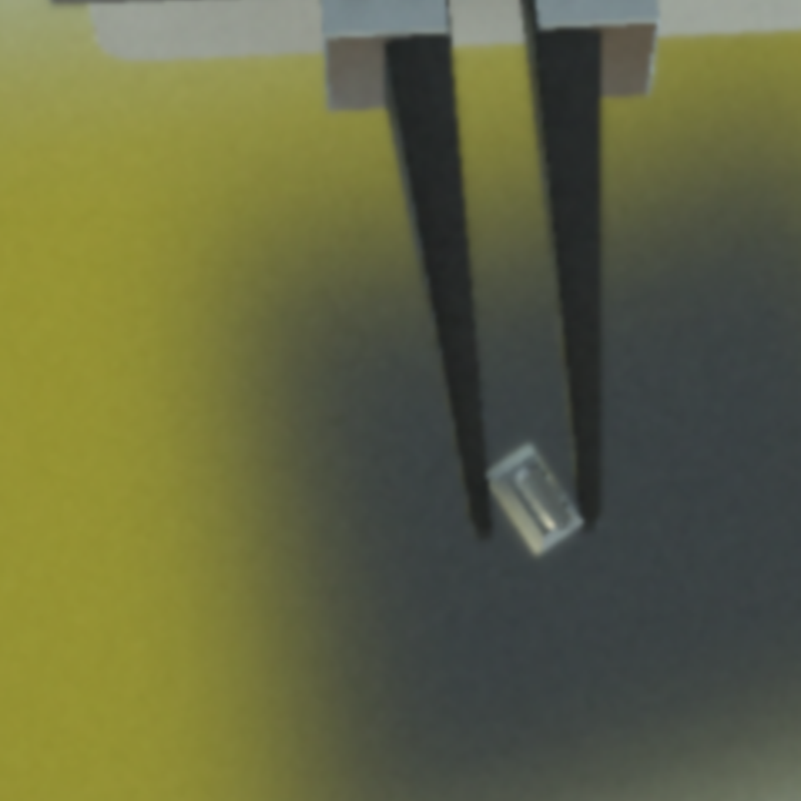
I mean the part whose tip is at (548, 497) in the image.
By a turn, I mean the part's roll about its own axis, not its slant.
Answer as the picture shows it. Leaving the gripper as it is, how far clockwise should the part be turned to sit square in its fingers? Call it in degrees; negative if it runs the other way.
31
